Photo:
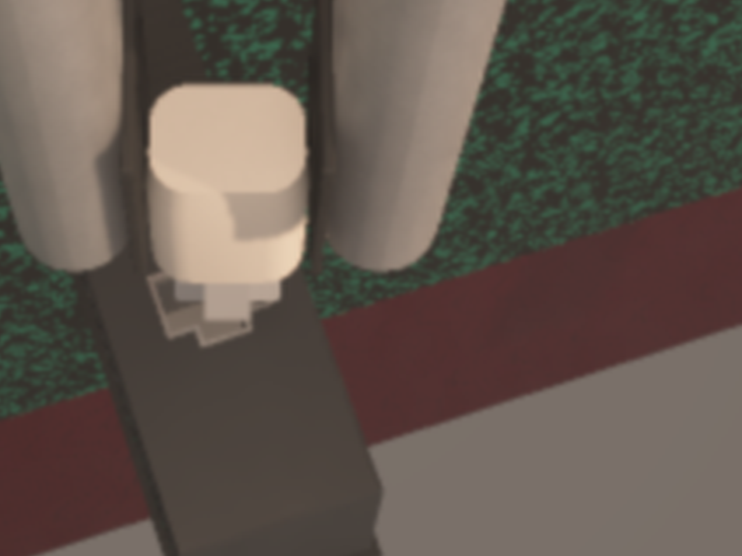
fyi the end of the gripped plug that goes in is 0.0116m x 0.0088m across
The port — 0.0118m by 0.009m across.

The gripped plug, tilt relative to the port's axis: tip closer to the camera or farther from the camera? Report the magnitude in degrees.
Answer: 0°
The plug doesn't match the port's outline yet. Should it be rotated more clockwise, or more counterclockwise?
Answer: It should be rotated more counterclockwise.
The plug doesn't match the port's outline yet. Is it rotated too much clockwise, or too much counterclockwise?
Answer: It's rotated too much clockwise.
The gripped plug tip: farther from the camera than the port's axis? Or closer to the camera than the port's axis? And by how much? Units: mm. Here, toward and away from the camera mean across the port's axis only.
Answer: farther, 0.5 mm
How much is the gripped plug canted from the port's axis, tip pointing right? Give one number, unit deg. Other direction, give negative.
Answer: -2
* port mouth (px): x=210, y=290
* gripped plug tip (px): x=227, y=274
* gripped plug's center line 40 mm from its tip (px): x=227, y=143
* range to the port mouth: 22.8 cm
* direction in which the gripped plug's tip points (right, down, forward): [0.00, 0.37, 0.93]
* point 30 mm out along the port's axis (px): x=200, y=202
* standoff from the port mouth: 3.8 mm
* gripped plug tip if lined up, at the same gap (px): x=209, y=280
